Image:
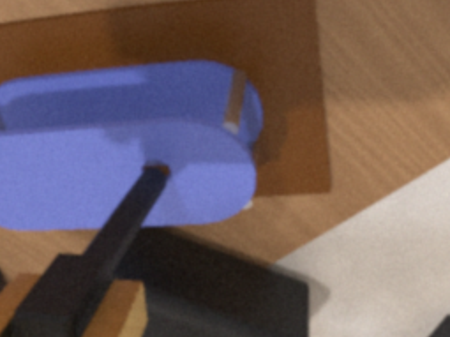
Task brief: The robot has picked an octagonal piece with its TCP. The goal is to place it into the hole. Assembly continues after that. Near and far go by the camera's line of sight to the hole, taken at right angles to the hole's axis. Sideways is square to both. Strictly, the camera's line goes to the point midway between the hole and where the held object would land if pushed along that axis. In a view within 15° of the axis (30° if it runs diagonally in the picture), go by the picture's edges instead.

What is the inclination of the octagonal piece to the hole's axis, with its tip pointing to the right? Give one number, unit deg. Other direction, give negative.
9
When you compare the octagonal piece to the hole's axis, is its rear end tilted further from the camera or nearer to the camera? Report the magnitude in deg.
18 degrees nearer
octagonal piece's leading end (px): (154, 179)
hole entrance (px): (156, 171)
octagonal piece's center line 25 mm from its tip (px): (129, 215)
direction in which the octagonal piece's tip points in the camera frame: [0.00, -0.34, 0.94]
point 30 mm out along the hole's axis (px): (136, 247)
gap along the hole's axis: 3.4 mm
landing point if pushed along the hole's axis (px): (156, 171)
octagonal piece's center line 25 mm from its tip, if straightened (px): (137, 243)
